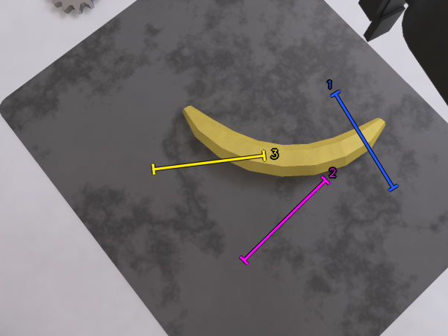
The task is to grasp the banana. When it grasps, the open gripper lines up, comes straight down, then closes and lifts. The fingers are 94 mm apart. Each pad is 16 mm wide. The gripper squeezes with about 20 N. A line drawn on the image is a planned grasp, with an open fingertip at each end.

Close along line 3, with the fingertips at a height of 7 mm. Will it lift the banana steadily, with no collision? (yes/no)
no
